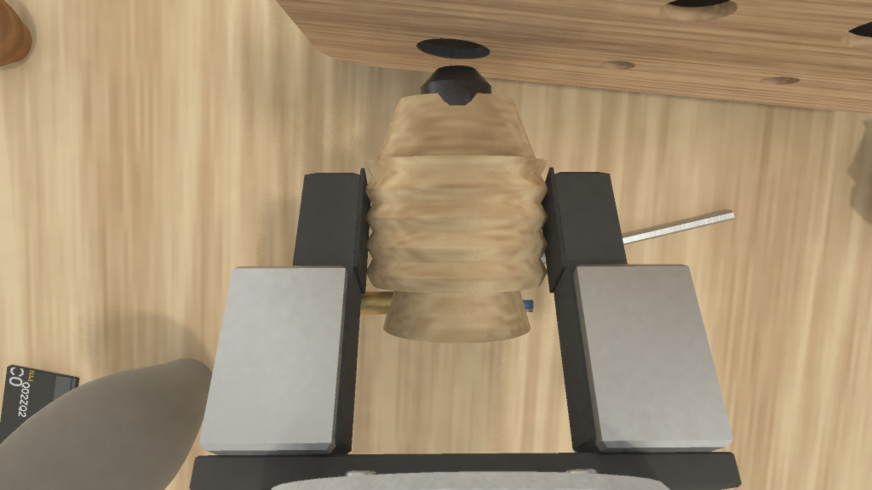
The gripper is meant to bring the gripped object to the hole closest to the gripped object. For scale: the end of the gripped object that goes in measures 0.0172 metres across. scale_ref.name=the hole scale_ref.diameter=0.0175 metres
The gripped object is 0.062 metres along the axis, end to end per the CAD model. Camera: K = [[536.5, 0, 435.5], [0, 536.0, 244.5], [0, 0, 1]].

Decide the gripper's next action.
Swing the gripped object's tail end 6° to the left and 3° away from the viewer, pivoting on its tip. Move the gripped object 1 mm to the left and 4 mm away from the viewer. Then push it straight in.

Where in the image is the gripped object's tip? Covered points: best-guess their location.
[455, 71]

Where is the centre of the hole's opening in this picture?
[453, 49]

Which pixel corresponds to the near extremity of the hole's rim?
[454, 39]

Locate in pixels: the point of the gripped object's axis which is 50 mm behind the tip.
[456, 278]

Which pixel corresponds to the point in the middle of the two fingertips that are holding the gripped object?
[456, 185]

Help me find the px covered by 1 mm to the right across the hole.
4.1

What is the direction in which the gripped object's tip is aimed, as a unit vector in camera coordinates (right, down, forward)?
[0.00, -1.00, -0.05]

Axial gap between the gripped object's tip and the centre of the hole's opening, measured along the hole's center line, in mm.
6 mm

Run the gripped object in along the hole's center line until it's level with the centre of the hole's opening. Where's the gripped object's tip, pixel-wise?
[458, 45]

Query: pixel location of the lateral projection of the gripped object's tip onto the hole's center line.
[451, 73]
